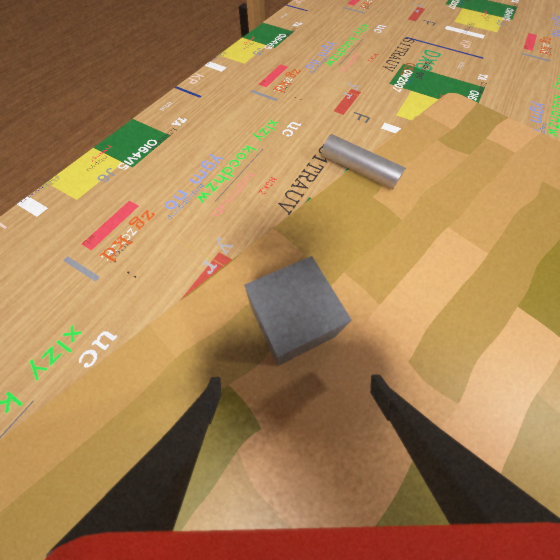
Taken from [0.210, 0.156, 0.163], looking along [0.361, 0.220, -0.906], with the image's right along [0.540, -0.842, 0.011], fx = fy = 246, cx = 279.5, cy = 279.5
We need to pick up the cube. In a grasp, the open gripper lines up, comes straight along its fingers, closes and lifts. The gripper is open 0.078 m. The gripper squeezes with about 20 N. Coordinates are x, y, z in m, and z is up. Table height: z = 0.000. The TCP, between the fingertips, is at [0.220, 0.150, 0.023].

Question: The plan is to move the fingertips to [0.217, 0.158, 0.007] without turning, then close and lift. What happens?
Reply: The fingers miss it, and close on air.

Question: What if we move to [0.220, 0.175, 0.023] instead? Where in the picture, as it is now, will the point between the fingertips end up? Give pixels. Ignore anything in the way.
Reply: [257, 358]

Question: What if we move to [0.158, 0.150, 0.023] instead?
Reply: [222, 515]

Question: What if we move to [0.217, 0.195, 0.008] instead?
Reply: [229, 347]
